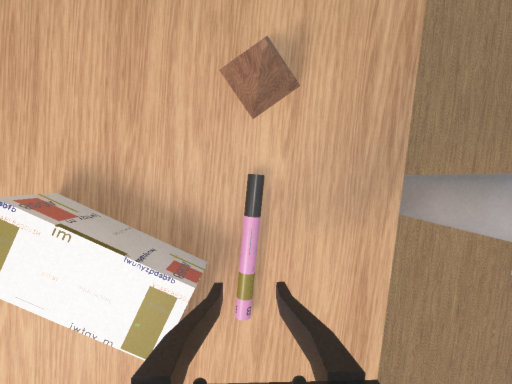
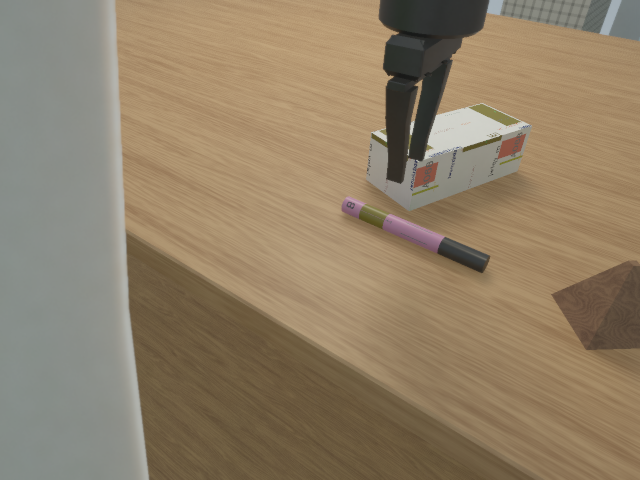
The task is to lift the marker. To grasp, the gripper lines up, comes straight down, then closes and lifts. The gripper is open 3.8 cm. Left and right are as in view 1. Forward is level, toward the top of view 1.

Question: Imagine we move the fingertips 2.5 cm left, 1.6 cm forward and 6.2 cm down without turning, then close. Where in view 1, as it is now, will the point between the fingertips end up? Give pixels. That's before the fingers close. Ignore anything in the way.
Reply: (223, 244)

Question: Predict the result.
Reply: A finger hits the marker on the way in.

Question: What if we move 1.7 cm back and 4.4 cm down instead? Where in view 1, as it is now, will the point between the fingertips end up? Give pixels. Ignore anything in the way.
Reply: (249, 284)

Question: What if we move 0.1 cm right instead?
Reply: (250, 290)

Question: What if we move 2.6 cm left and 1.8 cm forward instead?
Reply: (212, 266)

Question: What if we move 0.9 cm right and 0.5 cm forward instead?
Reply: (262, 284)
